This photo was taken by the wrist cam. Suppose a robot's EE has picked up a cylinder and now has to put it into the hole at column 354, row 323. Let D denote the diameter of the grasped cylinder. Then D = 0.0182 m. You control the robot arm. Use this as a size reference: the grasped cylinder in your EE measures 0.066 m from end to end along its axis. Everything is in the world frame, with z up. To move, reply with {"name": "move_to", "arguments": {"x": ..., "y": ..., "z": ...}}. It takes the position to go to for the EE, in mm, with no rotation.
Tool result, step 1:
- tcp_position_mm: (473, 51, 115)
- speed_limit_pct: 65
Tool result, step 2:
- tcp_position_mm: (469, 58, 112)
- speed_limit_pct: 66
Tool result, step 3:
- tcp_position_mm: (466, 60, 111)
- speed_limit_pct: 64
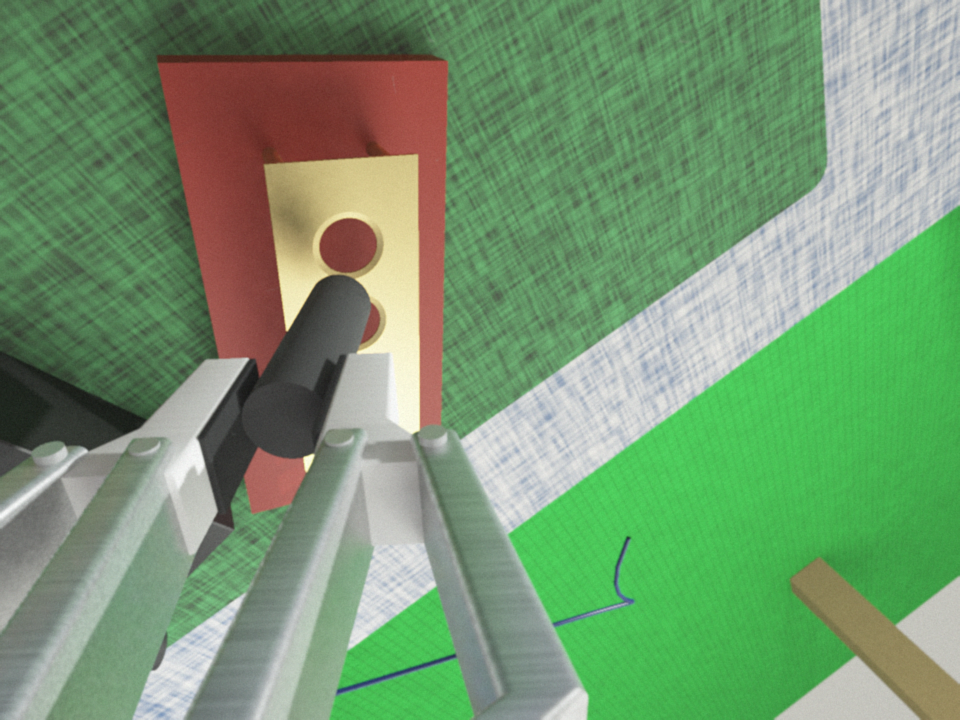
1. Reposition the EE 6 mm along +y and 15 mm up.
{"name": "move_to", "arguments": {"x": 466, "y": 66, "z": 126}}
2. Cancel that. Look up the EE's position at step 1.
(473, 51, 115)
